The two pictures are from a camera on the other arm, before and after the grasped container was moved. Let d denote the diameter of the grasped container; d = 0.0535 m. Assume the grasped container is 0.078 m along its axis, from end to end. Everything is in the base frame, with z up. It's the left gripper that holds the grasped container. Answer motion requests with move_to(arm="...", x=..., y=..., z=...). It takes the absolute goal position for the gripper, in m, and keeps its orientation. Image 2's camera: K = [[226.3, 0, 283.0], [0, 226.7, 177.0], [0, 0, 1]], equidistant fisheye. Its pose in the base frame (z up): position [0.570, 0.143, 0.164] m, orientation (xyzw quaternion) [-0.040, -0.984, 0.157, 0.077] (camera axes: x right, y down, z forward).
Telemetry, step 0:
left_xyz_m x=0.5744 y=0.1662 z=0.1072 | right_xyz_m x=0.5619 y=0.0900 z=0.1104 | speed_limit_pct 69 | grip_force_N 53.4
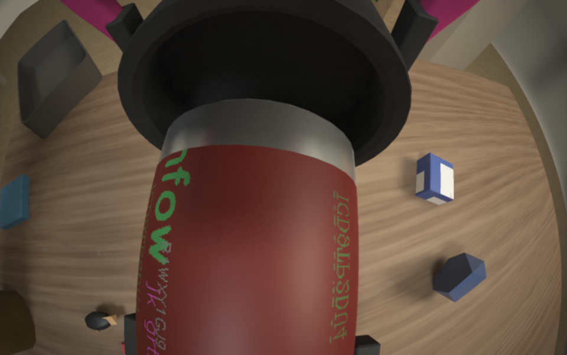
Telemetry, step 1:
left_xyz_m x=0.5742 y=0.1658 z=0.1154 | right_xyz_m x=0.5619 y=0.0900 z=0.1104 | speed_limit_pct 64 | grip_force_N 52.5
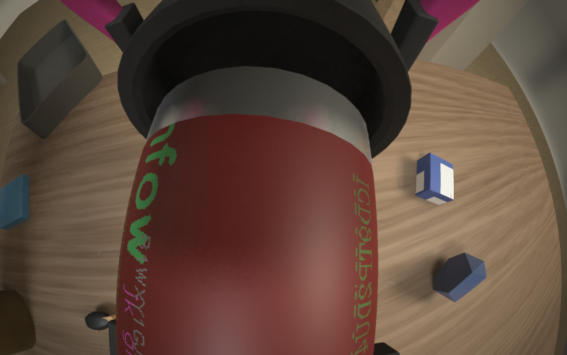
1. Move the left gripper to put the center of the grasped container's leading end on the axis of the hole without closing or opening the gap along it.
move_to(arm="left", x=0.5747, y=0.1655, z=0.1196)

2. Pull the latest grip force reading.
52.5 N

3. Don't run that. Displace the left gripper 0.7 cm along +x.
move_to(arm="left", x=0.5812, y=0.1658, z=0.1154)

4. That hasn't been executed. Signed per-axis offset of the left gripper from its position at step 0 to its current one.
x=-0.0002 y=-0.0004 z=0.0082

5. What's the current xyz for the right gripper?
x=0.5619 y=0.0900 z=0.1104
